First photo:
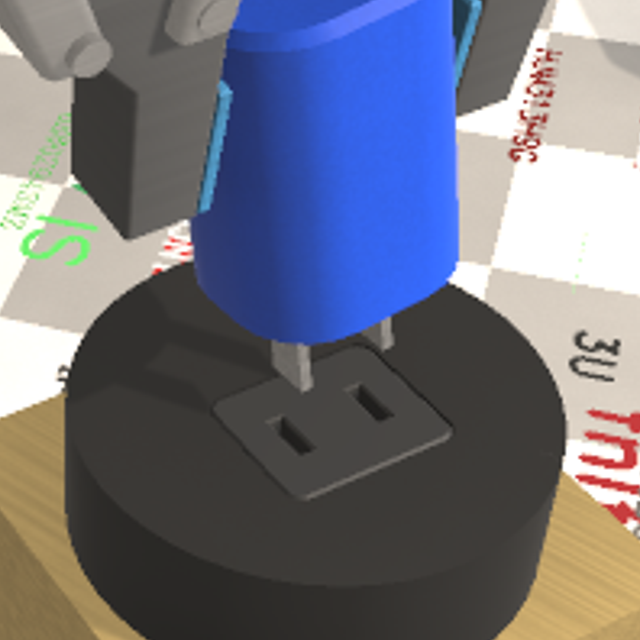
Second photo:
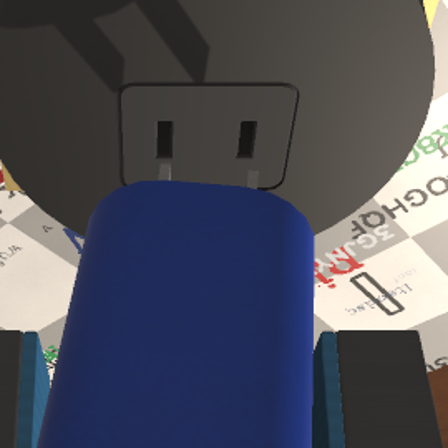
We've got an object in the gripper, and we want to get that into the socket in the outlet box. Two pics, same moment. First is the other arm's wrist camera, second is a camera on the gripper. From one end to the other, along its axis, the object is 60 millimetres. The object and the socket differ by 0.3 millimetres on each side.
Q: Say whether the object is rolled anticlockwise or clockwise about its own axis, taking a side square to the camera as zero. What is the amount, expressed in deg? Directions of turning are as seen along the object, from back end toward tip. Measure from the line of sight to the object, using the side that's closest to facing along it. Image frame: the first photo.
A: 33° anticlockwise
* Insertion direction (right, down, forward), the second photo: [0.00, -0.87, 0.49]
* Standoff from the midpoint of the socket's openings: 10.0 mm
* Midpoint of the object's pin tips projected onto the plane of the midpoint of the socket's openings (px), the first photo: (326, 413)
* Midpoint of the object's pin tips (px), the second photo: (208, 182)
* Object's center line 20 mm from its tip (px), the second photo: (196, 280)
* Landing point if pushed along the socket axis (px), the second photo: (206, 134)
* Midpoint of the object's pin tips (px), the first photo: (333, 358)

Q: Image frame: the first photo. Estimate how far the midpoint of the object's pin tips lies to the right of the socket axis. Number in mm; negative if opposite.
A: -0.6
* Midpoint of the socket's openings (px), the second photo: (204, 140)

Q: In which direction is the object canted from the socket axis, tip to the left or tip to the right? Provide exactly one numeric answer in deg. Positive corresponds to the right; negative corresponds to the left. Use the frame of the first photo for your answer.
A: 9

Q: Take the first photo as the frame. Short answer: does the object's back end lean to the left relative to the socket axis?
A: Yes
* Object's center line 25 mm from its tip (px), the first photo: (320, 208)

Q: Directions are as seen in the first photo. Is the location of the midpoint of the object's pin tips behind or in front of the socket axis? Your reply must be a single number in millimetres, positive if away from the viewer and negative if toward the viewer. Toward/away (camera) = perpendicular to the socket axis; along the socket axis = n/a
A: 1.0

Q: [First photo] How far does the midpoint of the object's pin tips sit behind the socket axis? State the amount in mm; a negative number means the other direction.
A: 1.0
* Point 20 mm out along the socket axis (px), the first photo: (344, 306)
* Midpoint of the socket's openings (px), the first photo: (330, 418)

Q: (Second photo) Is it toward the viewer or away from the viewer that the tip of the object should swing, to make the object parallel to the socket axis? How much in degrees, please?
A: 6° toward

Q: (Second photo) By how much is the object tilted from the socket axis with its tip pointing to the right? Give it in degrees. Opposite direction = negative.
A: 6

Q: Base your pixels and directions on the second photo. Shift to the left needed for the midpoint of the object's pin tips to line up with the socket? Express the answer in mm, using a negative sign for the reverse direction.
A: 0.3

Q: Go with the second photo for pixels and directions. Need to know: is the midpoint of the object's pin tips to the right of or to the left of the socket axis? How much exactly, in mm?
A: 0.3 mm right
